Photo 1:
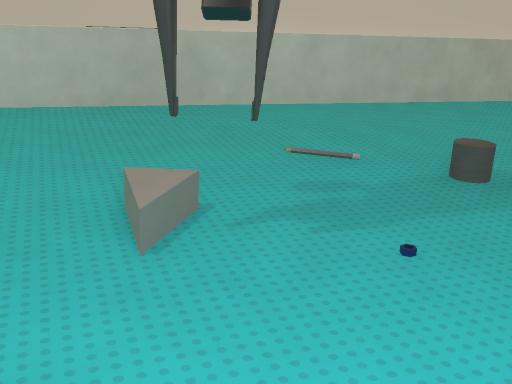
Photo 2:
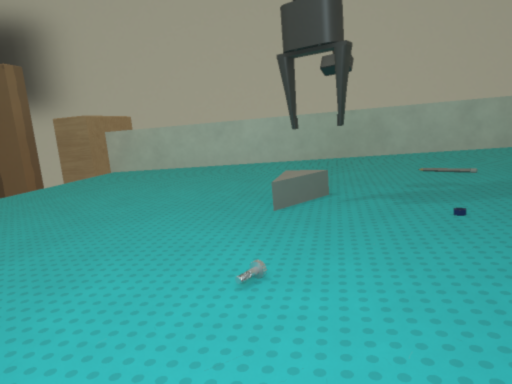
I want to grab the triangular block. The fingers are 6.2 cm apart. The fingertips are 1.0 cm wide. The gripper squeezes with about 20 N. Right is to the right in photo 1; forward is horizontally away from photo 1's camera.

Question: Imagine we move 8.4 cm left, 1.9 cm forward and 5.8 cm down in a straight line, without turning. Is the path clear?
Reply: Yes.
